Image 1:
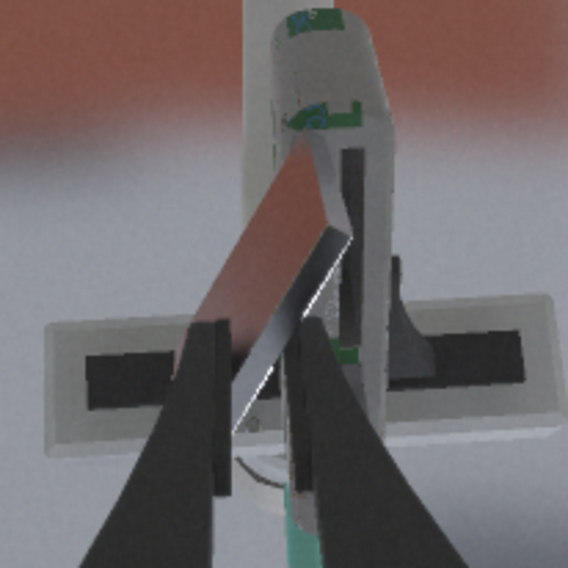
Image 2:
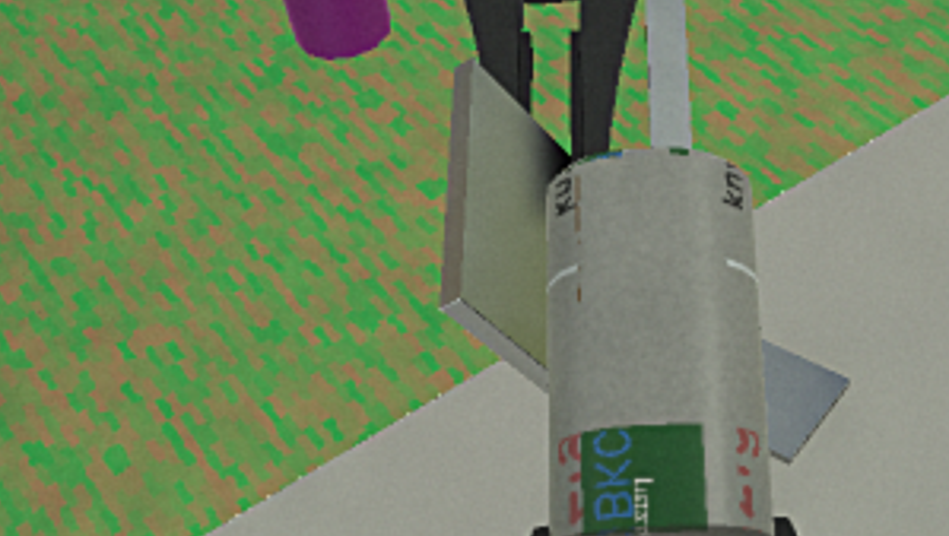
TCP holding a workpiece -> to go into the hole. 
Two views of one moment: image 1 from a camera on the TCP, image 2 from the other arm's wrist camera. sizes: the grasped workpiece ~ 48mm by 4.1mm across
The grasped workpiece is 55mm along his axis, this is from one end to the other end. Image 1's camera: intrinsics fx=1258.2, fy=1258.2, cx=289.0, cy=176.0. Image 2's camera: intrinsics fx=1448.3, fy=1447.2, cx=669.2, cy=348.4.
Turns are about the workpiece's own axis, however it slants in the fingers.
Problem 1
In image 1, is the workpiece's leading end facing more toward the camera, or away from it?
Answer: away

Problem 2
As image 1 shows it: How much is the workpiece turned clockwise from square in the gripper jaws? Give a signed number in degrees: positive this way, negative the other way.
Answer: 32

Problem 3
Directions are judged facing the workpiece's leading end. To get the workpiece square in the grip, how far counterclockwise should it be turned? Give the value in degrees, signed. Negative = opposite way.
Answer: -32

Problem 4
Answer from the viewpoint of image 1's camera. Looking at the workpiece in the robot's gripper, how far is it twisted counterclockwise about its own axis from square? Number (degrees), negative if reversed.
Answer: -32

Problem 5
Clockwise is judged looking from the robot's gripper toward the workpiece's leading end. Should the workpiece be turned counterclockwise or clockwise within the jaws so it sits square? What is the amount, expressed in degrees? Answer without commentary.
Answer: counterclockwise, 32°
